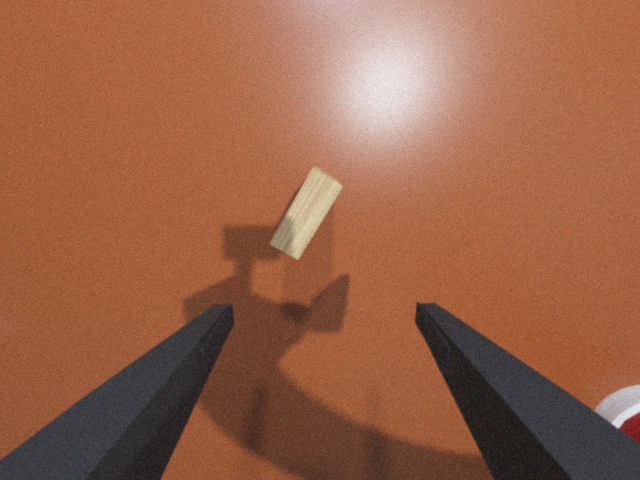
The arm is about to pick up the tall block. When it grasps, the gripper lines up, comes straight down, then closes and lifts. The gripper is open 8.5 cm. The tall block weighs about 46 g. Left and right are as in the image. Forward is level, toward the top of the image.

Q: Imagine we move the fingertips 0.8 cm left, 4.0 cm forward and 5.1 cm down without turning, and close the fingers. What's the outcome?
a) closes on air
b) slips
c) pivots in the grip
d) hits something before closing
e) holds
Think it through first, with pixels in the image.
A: Open fingertips: (241, 210) and (381, 208)
Their height above the table: 6.9 cm
Way in: clear.
The fingers overlap it by 1.1 cm from their tips.
Width at the pads: 2.9 cm
Once gripped, the pads press on it head-on.
Weight: about 46 g
Center of mass: (308, 205), 0.2 cm horizontally from the middle of where it's gripped
The pads can hold that.
Answer: e

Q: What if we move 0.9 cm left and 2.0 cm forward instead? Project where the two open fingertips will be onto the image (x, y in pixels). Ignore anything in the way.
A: (209, 274) and (399, 272)

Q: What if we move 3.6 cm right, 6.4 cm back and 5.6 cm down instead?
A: (315, 351) and (431, 350)

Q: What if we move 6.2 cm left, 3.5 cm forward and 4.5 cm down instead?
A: (147, 221) and (290, 219)

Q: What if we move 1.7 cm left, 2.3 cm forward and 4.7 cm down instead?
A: (227, 239) and (366, 237)

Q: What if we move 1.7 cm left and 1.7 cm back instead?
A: (202, 344) and (377, 343)

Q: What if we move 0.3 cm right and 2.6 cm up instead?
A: (218, 350) and (445, 348)

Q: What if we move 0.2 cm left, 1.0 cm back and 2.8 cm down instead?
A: (247, 304) and (394, 302)

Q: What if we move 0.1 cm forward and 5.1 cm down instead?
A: (258, 271) and (389, 269)
